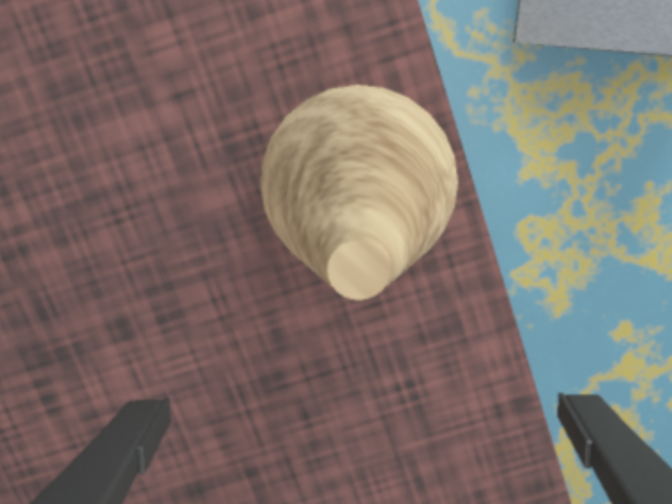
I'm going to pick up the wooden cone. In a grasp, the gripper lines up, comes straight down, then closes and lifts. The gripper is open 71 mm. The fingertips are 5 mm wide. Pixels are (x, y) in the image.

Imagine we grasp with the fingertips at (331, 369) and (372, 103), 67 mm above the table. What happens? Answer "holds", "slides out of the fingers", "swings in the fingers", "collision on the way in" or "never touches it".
holds
